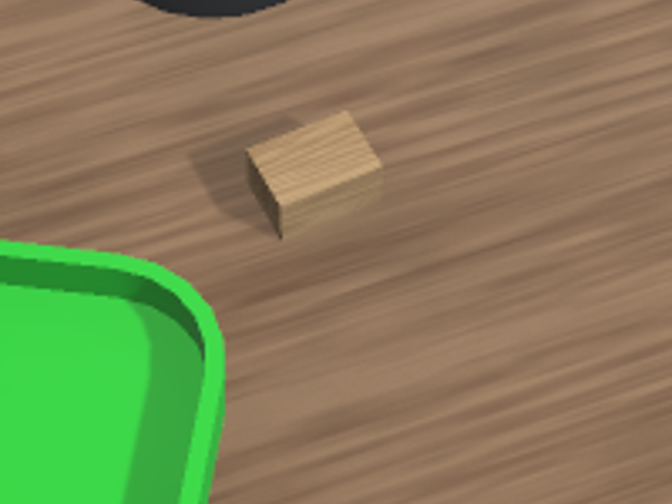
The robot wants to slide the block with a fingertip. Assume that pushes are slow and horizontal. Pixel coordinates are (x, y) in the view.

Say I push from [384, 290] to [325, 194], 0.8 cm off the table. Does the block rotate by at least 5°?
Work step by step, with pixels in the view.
In the view, it goes mostly up.
The center of mass is at [314, 175].
The push's line passes through the center of mass.
Pushing up, through the center of mass, slides it with almost no turn.
Answer: No
